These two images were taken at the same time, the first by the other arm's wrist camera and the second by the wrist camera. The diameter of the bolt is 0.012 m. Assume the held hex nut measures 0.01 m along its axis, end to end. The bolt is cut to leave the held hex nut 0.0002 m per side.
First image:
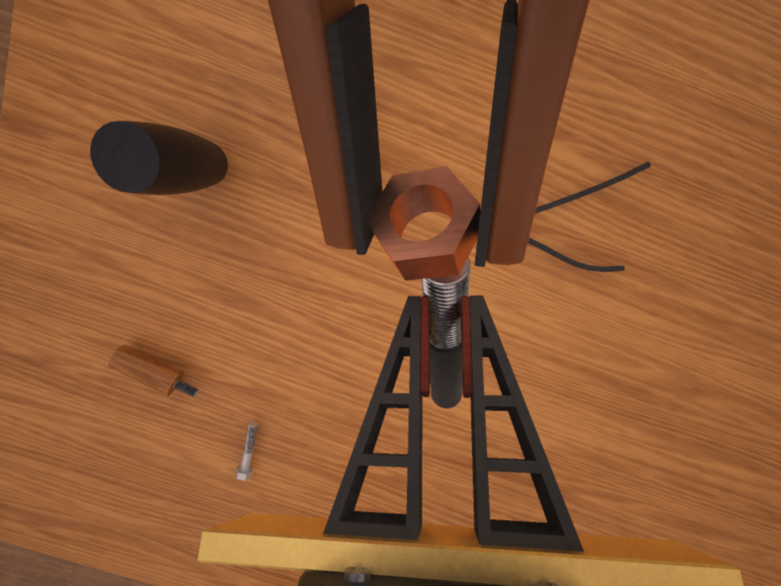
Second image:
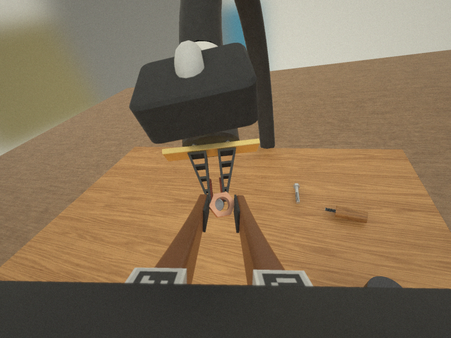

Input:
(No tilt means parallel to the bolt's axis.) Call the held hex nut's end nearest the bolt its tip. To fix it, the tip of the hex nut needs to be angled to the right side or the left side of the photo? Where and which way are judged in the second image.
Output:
It needs to be angled to the right side.
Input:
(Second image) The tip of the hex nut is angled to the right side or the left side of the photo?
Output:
It is angled to the left side.
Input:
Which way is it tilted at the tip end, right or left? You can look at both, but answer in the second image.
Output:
left
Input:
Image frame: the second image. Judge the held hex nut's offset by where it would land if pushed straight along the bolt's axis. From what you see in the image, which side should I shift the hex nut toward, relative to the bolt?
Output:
The left
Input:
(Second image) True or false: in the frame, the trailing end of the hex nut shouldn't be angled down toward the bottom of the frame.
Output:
False
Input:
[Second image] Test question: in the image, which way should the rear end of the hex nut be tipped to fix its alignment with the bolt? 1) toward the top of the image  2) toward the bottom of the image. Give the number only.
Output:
2
